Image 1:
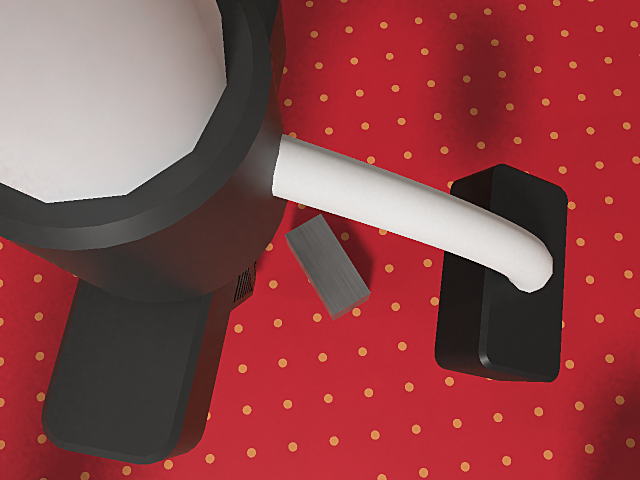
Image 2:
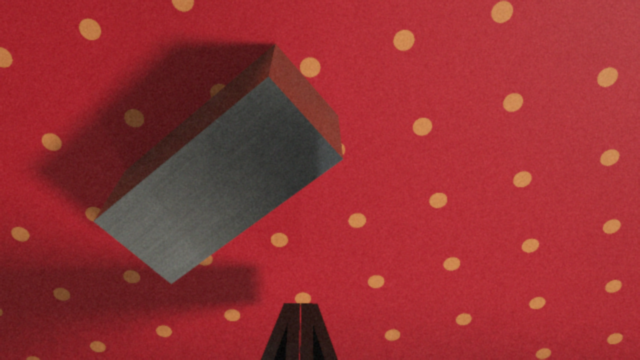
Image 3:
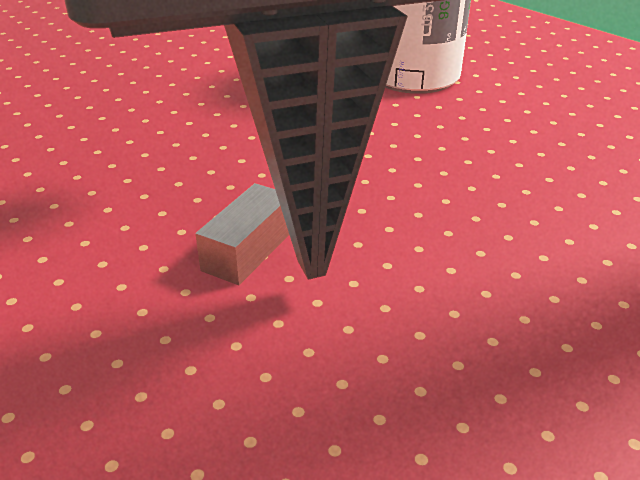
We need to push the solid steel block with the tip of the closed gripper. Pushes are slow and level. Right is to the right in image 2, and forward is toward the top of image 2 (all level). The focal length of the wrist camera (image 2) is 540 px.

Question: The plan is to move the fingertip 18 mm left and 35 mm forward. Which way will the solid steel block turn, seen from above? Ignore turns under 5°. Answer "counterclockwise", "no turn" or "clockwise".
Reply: clockwise

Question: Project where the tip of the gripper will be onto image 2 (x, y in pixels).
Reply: [211, 199]

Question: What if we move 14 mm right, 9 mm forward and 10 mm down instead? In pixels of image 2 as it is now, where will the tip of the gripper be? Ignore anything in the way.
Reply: [358, 265]

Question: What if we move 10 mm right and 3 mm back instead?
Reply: [343, 331]

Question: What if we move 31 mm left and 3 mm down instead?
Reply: [173, 315]
